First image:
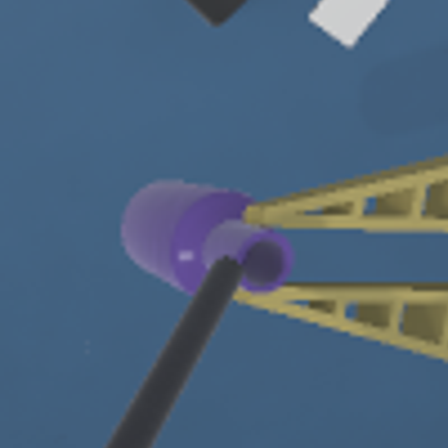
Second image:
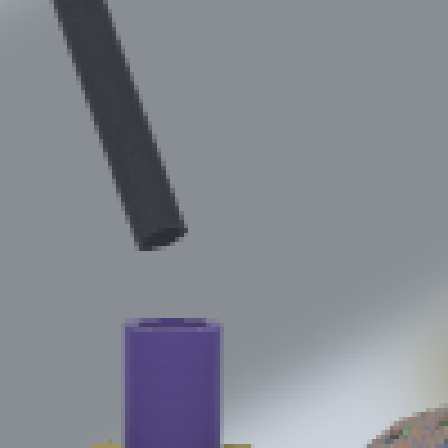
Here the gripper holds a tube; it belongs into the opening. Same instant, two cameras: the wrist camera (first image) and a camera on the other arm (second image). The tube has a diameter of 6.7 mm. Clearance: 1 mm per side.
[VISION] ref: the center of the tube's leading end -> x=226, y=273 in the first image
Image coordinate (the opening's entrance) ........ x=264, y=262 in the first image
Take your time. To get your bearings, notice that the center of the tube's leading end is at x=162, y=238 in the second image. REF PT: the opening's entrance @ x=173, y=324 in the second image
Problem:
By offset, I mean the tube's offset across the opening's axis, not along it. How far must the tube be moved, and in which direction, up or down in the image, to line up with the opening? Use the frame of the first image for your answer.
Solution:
1.1 mm up

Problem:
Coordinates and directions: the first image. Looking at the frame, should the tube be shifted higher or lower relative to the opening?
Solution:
Higher

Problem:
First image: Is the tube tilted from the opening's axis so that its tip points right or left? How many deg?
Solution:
Right, 23.6°

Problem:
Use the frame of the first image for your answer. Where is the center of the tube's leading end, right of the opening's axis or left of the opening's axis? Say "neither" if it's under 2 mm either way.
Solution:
Left

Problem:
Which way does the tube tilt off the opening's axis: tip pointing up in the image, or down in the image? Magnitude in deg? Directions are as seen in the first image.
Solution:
Up, 18.3°

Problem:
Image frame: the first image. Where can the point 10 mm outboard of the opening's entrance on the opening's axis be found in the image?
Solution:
x=277, y=267

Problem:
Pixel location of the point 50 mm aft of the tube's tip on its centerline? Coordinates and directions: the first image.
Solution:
x=154, y=400

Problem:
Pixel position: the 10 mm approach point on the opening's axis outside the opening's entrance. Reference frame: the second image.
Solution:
x=173, y=238

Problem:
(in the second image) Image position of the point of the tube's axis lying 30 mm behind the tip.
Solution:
x=86, y=24

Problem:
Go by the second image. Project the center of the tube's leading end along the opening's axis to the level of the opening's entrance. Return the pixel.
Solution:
x=161, y=313

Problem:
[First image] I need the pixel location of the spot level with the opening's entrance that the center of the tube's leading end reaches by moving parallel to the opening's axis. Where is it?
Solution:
x=215, y=269

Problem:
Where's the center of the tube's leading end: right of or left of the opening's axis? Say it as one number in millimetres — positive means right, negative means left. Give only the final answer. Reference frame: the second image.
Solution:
-1.4

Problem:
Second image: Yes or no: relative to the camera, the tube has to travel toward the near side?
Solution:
Yes
